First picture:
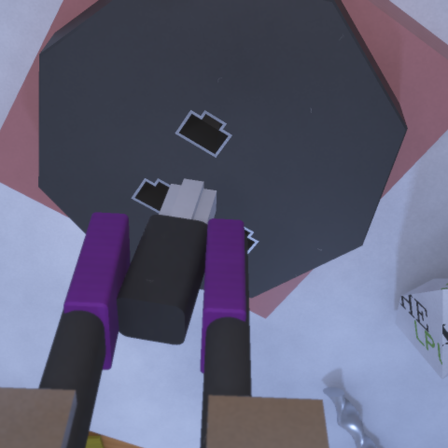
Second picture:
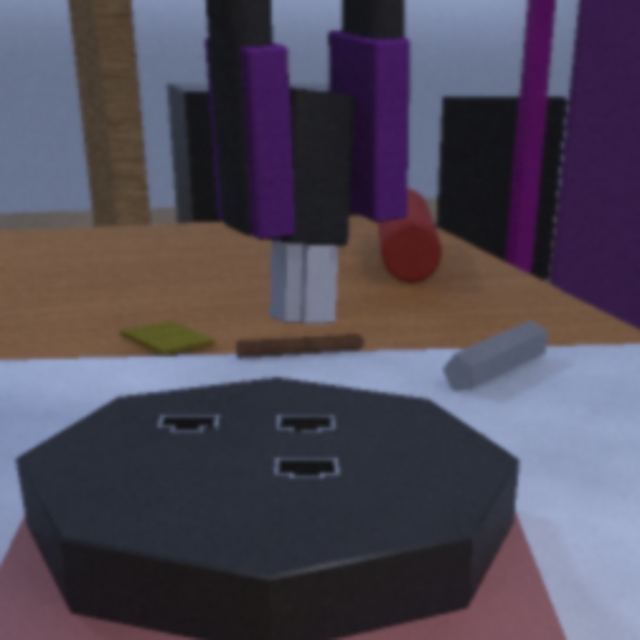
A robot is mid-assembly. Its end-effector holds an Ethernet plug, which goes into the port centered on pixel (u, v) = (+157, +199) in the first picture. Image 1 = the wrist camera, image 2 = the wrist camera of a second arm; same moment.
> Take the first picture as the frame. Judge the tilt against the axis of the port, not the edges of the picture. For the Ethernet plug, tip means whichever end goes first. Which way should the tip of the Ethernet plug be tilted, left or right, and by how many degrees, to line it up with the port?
Left, 6 degrees
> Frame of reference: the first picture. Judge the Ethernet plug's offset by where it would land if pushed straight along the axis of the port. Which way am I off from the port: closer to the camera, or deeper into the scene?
Closer to the camera.
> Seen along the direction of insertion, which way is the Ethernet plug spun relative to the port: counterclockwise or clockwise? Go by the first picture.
It's spun counterclockwise.
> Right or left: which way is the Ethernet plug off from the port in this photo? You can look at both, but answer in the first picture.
It's off to the right.
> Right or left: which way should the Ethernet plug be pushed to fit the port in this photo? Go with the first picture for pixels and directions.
It should be pushed to the left.
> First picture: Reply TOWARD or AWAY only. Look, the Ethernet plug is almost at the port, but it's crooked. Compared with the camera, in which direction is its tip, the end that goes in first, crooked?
TOWARD
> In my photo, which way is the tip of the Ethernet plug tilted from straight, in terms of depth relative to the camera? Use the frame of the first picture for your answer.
Toward the camera
